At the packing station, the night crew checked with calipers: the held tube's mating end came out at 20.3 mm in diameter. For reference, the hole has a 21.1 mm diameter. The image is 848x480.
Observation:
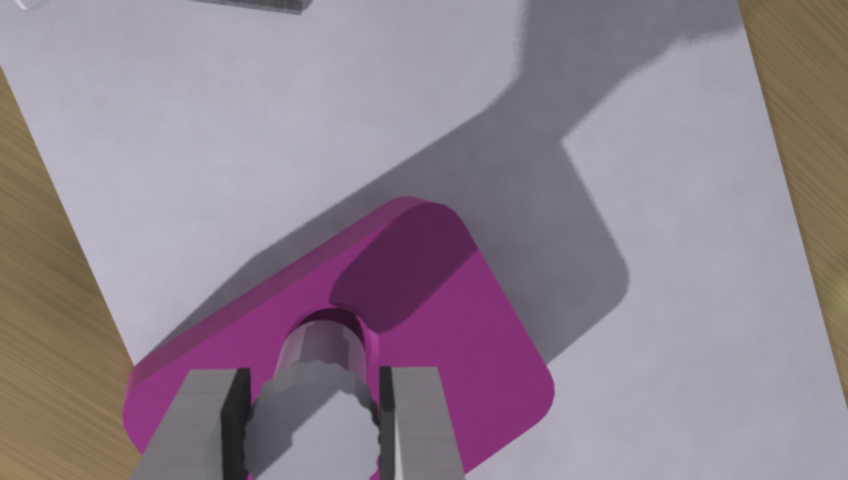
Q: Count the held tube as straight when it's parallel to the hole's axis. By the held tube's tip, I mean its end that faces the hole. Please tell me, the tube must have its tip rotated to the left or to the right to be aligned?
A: To the left.

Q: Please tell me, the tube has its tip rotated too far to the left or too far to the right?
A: Too far to the right.

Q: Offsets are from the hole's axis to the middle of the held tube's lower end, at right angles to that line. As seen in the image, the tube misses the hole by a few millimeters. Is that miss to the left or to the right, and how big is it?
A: To the left, 4.2 mm

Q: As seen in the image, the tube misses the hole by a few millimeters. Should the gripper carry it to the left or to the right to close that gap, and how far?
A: To the right, 4.2 mm

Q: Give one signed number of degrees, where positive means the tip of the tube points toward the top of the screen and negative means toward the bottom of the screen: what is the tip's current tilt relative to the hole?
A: 4.0

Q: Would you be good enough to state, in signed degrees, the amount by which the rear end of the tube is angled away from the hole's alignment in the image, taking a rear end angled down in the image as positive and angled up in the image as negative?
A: +4.0°

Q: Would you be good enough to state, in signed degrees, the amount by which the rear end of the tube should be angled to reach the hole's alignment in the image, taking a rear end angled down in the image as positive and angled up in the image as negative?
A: -4.0°
